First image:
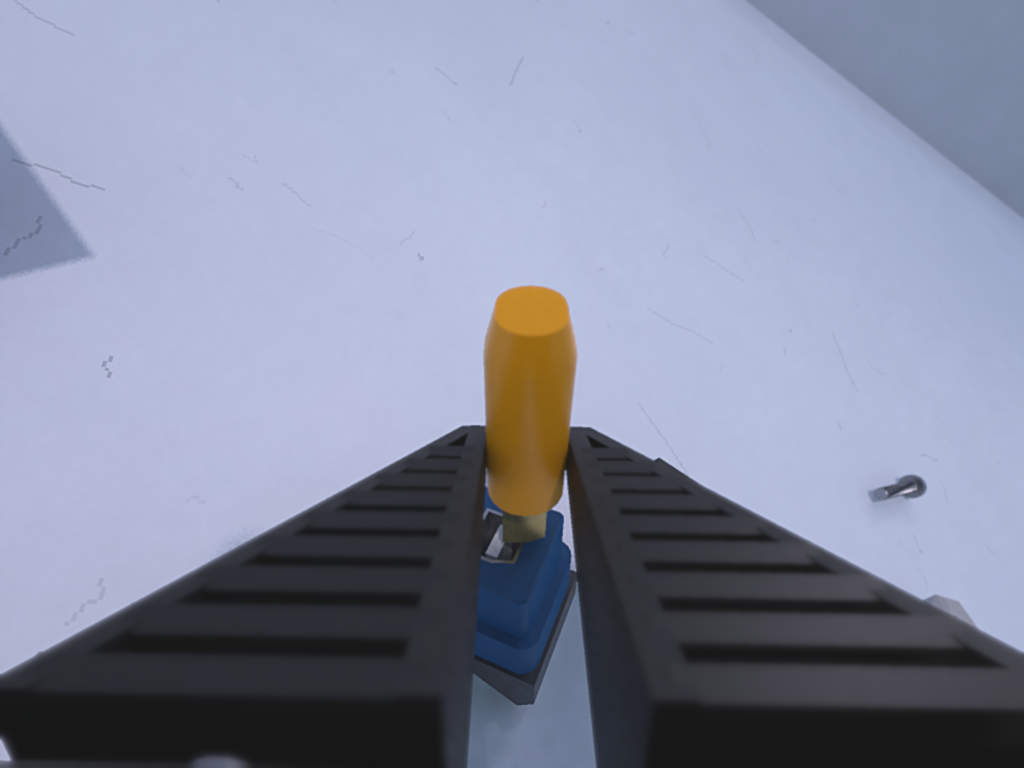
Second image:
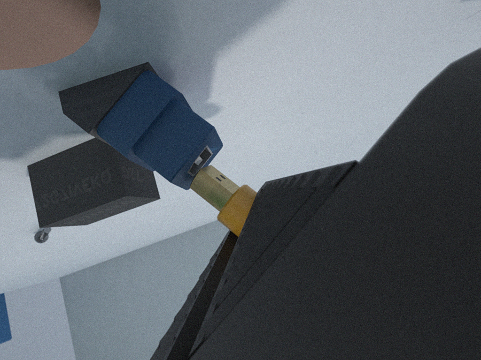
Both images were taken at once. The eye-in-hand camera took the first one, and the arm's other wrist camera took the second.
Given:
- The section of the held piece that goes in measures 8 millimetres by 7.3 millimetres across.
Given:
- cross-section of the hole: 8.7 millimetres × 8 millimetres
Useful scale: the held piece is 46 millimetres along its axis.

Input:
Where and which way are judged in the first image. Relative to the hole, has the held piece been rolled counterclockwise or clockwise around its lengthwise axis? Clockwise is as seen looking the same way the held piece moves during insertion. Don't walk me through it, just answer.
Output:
counterclockwise
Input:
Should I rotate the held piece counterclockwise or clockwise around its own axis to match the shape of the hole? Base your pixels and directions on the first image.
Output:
clockwise
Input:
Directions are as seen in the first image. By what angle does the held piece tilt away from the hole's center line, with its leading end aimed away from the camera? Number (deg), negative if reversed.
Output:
-2
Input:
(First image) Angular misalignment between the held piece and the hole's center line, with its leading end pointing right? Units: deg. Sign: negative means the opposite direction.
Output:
-1
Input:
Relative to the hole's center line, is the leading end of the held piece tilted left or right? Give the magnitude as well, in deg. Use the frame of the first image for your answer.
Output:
left, 1 degree
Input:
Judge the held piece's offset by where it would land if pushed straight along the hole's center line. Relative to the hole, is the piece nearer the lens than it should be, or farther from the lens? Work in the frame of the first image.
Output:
Farther
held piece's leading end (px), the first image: (523, 523)
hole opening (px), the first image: (498, 538)
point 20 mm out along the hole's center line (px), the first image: (494, 466)
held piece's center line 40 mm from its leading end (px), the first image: (530, 345)
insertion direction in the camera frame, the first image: [0.02, 0.73, 0.68]
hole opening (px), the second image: (200, 162)
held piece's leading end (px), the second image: (199, 175)
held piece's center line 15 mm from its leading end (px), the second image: (238, 207)
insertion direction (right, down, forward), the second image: [-0.79, -0.60, 0.15]
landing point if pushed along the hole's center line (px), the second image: (195, 173)
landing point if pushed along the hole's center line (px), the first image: (523, 528)
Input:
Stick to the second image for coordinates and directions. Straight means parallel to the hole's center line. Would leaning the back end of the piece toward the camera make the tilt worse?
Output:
No
